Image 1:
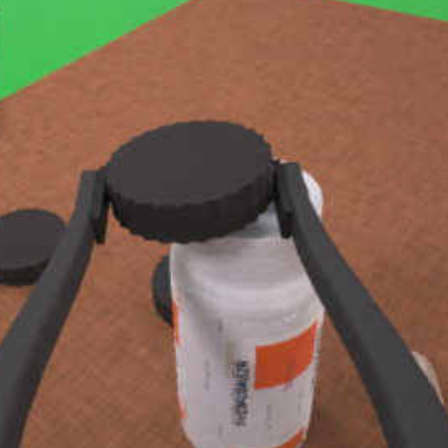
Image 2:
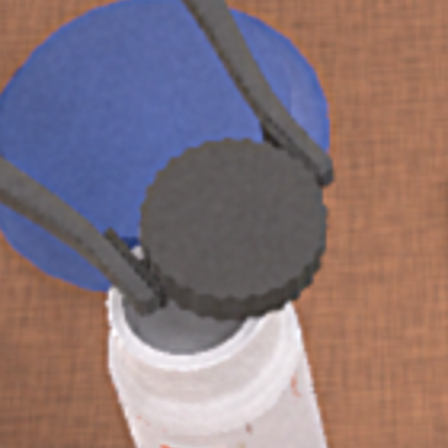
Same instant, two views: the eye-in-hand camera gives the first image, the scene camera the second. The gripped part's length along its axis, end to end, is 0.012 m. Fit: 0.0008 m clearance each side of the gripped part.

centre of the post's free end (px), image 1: [250, 193]
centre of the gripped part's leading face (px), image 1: [192, 194]
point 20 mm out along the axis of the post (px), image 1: [251, 136]
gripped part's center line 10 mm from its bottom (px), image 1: [187, 164]
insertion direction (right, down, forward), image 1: [0.07, 0.82, 0.57]
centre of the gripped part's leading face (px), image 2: [233, 240]
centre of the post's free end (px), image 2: [189, 295]
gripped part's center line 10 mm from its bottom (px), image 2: [233, 220]
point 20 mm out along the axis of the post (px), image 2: [177, 255]
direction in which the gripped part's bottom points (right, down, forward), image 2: [-0.10, 0.60, 0.79]
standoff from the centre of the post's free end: 3 mm
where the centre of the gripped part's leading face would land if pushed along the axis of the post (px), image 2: [235, 246]
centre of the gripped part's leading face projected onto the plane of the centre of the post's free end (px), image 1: [192, 202]

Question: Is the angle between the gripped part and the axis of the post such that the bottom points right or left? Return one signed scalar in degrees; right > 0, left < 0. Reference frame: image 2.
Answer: -7

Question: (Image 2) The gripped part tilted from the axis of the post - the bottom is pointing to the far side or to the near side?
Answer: far side

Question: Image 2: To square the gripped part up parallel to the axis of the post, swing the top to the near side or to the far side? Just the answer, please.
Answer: far side

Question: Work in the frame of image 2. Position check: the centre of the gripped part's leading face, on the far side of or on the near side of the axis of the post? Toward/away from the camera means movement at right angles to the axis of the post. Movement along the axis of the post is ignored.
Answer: far side

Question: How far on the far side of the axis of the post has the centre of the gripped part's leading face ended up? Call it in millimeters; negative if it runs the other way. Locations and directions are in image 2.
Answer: 10

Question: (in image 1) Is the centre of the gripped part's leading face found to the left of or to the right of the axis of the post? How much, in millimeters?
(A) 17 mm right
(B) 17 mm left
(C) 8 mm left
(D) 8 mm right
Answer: B

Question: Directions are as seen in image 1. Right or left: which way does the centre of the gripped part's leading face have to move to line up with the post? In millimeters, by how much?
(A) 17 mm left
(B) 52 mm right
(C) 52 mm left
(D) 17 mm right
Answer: D

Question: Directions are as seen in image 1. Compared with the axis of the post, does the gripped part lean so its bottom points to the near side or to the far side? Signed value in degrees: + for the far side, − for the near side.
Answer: -5

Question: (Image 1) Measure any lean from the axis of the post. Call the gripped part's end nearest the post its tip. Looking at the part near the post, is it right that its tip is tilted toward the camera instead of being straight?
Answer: Yes
